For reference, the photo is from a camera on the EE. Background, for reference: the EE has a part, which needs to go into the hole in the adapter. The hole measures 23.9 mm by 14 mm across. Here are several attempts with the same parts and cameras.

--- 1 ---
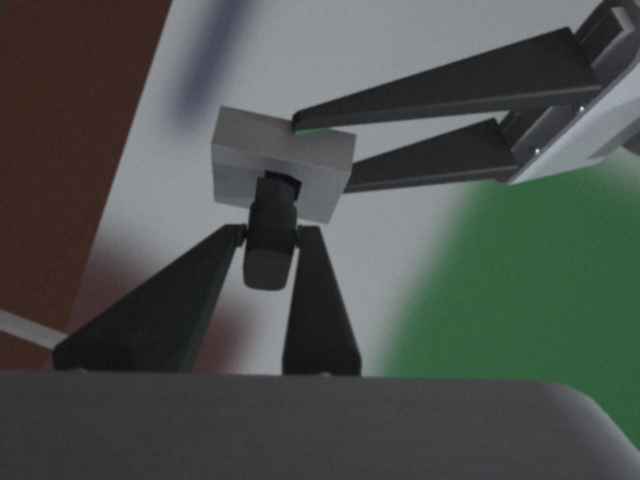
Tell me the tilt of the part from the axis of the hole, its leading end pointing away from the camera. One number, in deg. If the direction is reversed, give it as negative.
+16

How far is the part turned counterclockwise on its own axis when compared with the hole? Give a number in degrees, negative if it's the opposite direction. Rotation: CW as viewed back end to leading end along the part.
0

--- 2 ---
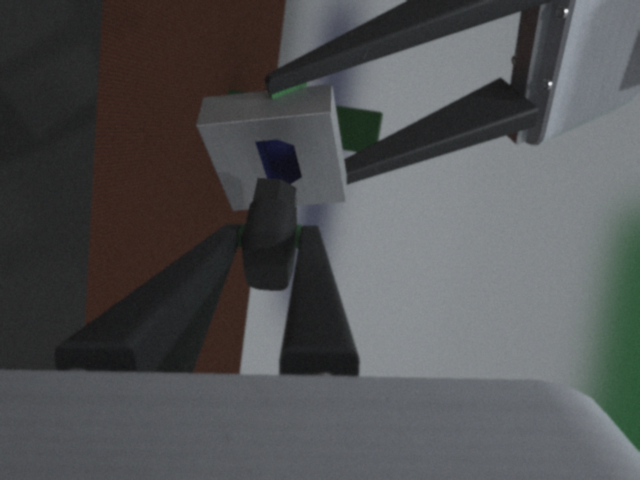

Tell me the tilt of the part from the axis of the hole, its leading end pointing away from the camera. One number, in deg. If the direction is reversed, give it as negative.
0

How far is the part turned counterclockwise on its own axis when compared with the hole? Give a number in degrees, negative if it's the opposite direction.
-10

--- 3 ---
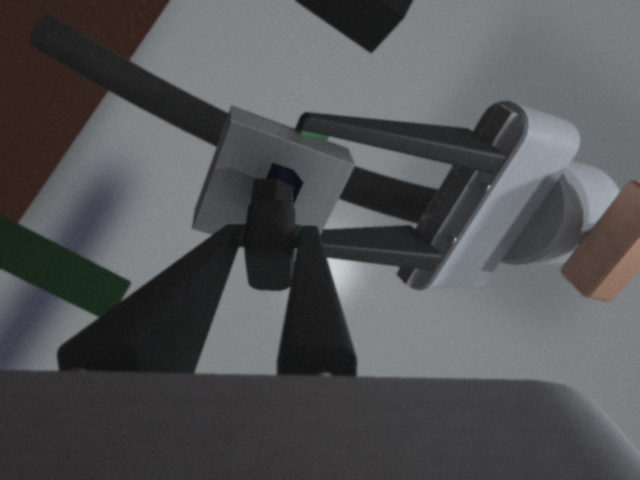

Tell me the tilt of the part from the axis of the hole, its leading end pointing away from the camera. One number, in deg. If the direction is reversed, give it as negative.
-20

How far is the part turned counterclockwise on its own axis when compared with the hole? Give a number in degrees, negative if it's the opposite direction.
+23

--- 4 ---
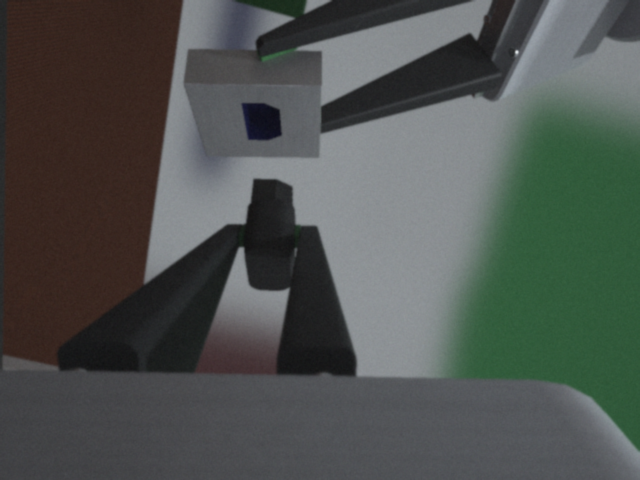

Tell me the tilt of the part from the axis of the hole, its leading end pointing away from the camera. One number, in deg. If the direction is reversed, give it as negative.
+13

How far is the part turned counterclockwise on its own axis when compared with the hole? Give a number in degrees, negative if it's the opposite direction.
0
